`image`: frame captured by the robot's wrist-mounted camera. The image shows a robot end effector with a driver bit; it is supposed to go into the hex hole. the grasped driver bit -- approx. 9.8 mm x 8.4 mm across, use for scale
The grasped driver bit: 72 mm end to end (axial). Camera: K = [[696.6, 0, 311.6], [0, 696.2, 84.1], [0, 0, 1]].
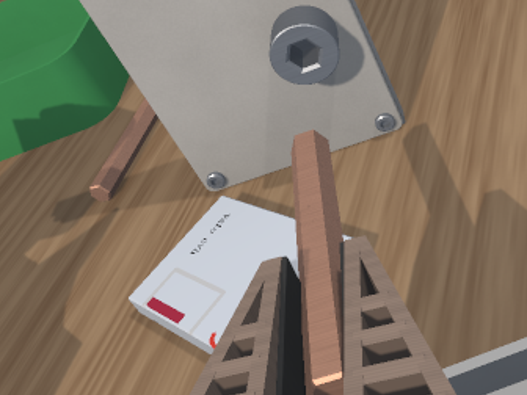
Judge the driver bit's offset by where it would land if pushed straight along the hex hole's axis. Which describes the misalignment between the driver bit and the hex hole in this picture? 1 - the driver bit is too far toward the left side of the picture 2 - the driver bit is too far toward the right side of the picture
2
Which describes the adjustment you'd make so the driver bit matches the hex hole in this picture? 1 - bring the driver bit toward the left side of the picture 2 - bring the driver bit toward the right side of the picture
1
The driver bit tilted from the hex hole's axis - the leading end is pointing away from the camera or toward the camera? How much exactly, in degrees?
Away, 5°
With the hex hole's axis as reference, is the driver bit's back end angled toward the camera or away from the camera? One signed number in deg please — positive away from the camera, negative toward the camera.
-5
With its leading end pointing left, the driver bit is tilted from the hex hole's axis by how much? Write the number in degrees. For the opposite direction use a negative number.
+3
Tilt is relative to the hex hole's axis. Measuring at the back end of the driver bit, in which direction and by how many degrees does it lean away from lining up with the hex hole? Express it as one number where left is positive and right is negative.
-3°
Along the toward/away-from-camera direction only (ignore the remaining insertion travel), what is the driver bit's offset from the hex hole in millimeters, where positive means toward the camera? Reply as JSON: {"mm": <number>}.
{"mm": -1.0}
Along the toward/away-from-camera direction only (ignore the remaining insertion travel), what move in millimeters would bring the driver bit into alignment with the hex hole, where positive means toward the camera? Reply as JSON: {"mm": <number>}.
{"mm": 1.0}
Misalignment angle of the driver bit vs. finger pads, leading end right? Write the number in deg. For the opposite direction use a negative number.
-5
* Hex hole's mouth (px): (304, 56)
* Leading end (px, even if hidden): (309, 144)
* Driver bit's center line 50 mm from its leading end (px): (325, 291)
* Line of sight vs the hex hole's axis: 30°
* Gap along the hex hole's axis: 41.7 mm
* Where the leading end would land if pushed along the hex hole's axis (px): (309, 58)
